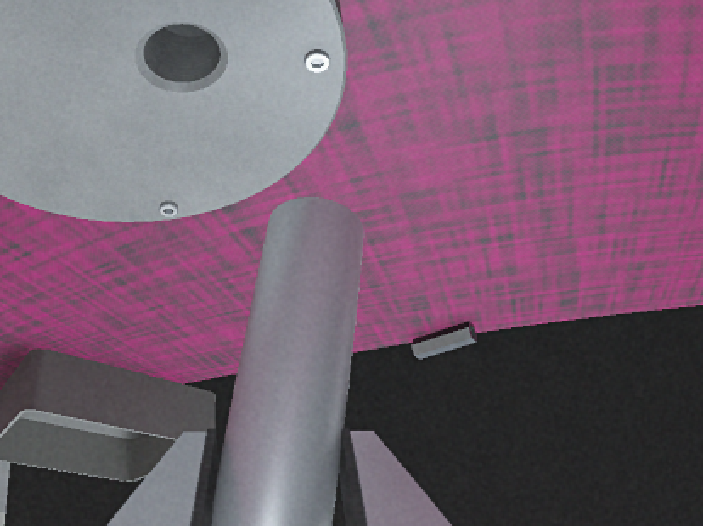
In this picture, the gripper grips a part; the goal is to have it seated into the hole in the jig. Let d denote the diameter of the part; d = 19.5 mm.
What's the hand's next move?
Tilt the part's back end 9° right and 2° to the far side, pivoting on its tip. Move the part 0.032 m left and 0.001 m to the near side. Then push it straight in.

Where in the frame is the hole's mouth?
[181, 58]

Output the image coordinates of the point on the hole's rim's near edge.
[179, 28]

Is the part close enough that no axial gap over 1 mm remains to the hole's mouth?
No

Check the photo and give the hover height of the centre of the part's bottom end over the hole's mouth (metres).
0.055 m

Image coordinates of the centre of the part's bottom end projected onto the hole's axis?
[156, 216]

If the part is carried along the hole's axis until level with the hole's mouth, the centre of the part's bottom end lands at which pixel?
[307, 67]
